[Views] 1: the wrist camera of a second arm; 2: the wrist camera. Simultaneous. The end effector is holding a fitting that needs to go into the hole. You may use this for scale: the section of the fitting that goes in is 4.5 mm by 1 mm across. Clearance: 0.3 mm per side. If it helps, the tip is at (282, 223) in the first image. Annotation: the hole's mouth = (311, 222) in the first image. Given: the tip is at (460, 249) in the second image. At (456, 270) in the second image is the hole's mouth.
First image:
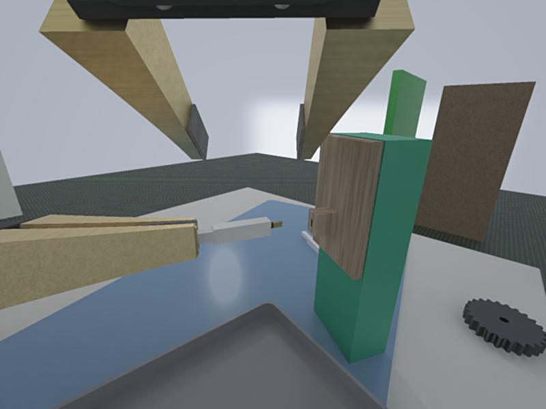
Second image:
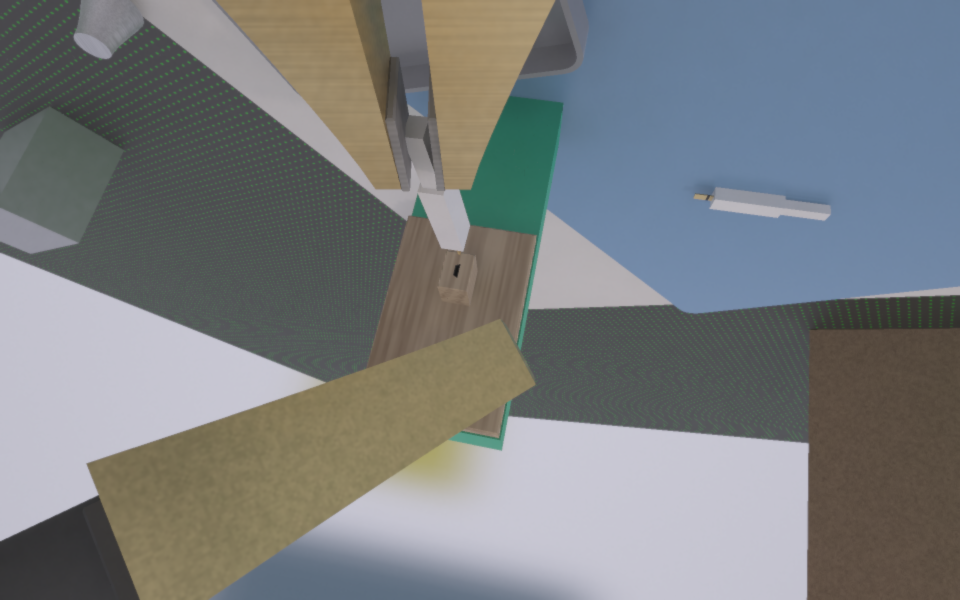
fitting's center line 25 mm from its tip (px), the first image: (245, 229)
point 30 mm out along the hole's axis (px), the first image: (268, 228)
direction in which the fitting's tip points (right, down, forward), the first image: [0.92, -0.11, 0.37]
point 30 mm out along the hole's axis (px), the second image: (448, 234)
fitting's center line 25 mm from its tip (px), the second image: (447, 213)
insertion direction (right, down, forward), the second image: [0.06, 0.36, 0.93]
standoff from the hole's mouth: 19.9 mm
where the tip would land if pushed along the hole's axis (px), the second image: (464, 272)
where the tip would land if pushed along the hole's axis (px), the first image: (309, 220)
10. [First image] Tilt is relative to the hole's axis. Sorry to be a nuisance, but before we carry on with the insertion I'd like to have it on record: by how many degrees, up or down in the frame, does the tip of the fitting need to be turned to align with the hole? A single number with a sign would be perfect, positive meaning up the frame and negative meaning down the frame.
-2°
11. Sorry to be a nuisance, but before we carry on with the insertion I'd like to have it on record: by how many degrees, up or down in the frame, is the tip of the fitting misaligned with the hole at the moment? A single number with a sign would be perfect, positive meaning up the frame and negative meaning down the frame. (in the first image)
+2°
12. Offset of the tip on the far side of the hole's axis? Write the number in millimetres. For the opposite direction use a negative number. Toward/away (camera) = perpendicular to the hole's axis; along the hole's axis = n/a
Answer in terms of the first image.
2.9
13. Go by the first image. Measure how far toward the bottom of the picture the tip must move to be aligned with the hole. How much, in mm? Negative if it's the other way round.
1.6
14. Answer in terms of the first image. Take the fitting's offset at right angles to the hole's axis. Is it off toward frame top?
Yes
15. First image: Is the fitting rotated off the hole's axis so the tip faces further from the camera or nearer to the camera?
further
